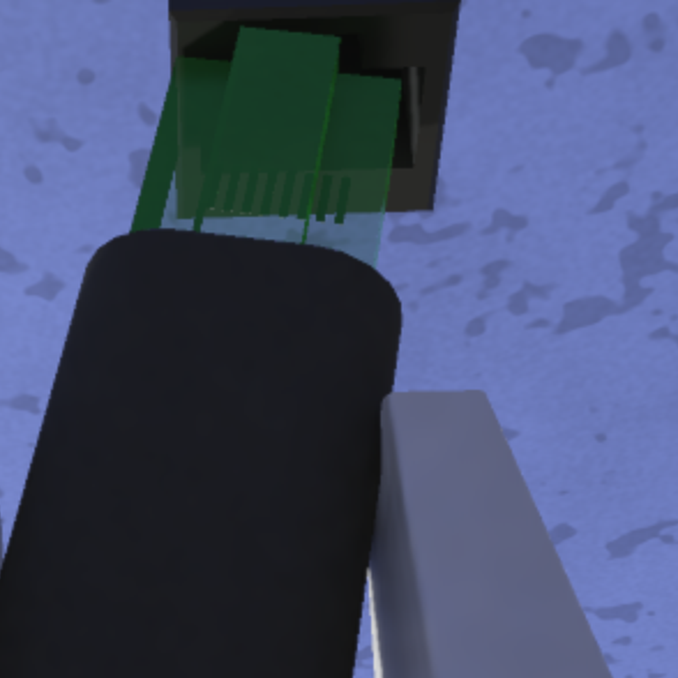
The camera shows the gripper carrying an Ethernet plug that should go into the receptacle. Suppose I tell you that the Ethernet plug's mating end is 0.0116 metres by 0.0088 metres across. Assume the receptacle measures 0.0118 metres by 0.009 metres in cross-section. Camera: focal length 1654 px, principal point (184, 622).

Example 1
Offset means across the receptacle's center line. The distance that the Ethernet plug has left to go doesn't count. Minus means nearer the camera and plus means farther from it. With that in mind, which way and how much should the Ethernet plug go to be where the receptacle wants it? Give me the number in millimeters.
+1.6 mm

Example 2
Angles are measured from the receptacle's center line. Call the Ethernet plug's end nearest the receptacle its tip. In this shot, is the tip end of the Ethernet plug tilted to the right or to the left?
It's tilted to the right.

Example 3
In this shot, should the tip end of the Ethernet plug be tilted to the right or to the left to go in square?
It should be tilted to the left.

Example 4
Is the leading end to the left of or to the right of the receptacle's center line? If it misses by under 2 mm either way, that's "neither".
neither

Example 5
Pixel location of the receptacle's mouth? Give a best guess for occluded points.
(309, 122)

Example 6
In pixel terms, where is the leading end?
(286, 116)

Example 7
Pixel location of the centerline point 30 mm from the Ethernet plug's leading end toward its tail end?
(189, 582)

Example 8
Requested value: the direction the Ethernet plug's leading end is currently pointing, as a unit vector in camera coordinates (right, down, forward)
[0.17, -0.83, 0.53]

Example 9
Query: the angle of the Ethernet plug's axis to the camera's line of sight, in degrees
41 deg

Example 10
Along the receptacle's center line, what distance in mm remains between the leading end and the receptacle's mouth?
1.2 mm

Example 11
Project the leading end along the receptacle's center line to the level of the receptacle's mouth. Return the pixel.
(285, 100)

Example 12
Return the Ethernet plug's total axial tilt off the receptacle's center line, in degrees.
11 deg
